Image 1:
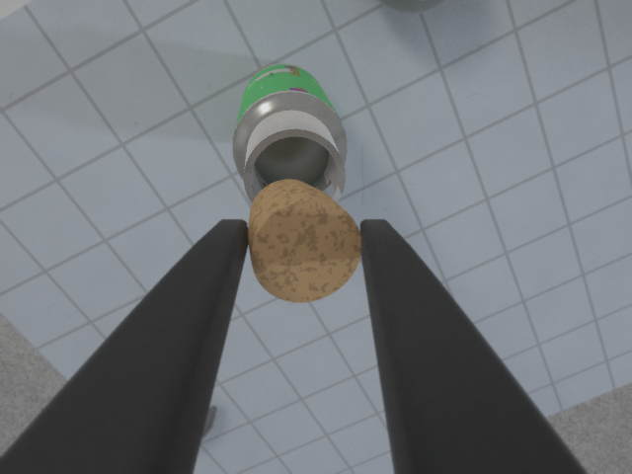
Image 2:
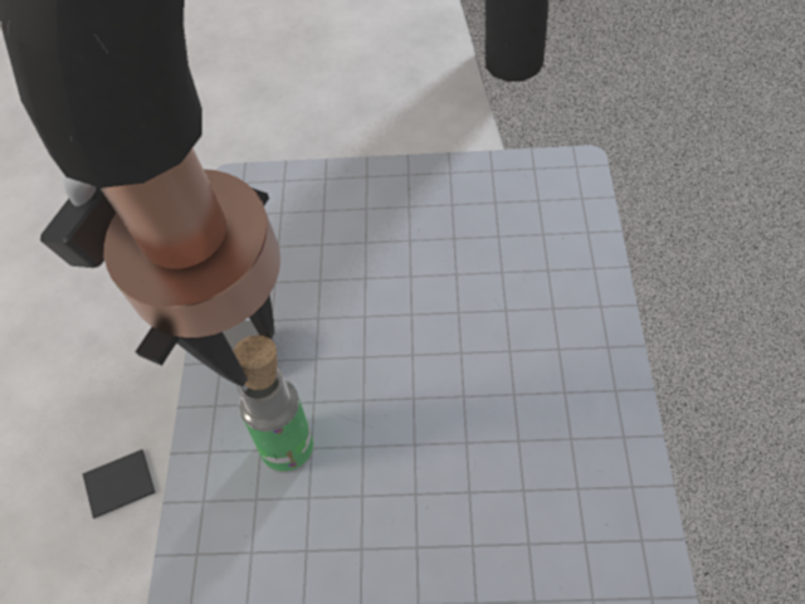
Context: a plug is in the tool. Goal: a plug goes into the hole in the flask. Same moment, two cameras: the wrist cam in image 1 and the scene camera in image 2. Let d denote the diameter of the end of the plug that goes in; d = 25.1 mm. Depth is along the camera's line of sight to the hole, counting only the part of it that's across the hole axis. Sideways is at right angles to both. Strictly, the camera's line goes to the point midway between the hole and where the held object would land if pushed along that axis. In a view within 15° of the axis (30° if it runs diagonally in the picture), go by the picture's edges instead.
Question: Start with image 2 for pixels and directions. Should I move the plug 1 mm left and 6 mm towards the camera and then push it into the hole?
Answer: No. That move goes the wrong way. Tilt the plug's tail end 7° left and 7° towards the camera, pivoting on its leading end. Move the plug 1 mm left and 6 mm away from the camera. Then slide it straight in.
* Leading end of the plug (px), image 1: (286, 215)
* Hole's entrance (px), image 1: (295, 179)
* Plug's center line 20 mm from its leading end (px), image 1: (303, 245)
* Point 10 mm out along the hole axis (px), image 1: (296, 191)
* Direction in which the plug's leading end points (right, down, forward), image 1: [-0.26, -0.41, 0.88]
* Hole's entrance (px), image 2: (259, 380)
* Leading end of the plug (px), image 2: (259, 376)
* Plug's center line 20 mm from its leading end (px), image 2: (255, 356)
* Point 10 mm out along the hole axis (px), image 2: (256, 373)
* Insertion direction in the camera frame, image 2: [0.06, 0.56, 0.83]
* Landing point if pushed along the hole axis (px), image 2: (264, 387)
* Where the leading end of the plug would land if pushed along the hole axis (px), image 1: (285, 195)
